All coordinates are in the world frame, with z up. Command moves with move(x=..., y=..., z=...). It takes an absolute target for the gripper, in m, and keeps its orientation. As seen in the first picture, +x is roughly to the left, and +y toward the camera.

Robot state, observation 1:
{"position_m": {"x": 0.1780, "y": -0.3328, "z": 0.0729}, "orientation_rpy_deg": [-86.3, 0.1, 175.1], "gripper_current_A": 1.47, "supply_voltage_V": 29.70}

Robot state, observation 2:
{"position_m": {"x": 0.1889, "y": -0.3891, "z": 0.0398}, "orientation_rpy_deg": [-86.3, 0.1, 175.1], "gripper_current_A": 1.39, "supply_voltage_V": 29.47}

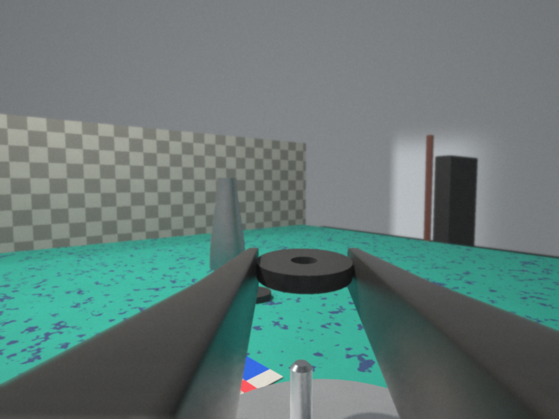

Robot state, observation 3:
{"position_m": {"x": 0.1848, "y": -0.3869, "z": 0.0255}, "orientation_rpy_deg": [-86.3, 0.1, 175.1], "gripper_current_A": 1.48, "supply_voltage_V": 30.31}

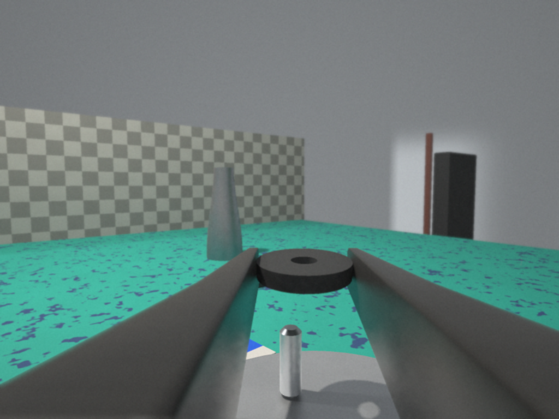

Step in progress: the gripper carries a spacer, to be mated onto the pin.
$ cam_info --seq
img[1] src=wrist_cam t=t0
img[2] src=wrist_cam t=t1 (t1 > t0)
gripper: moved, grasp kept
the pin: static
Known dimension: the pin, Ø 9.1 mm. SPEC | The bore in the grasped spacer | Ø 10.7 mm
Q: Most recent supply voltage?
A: 30.31 V
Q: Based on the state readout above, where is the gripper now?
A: {"x": 0.1848, "y": -0.3869, "z": 0.0255}
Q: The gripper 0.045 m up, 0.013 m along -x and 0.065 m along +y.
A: move(x=0.1718, y=-0.3219, z=0.0705)
